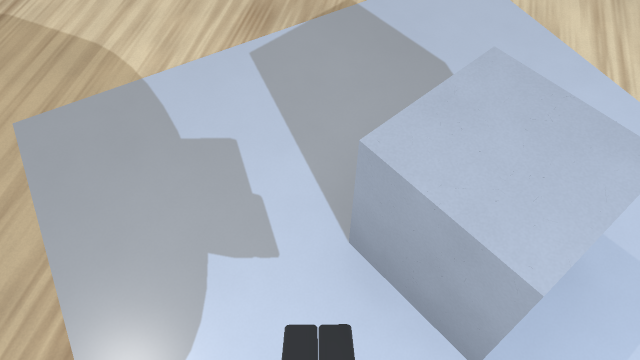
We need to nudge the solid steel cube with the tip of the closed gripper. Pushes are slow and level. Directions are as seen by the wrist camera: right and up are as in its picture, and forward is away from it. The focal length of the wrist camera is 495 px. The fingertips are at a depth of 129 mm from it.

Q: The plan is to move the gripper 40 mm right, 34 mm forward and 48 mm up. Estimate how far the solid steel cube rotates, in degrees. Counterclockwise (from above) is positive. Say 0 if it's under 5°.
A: -31

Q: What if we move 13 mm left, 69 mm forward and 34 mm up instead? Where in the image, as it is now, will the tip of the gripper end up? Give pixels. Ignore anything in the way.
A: (285, 202)

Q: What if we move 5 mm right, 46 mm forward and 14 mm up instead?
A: (332, 263)

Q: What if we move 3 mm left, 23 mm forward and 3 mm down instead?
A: (309, 332)

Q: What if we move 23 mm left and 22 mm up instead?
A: (231, 260)

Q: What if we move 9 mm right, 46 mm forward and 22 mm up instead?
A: (342, 241)
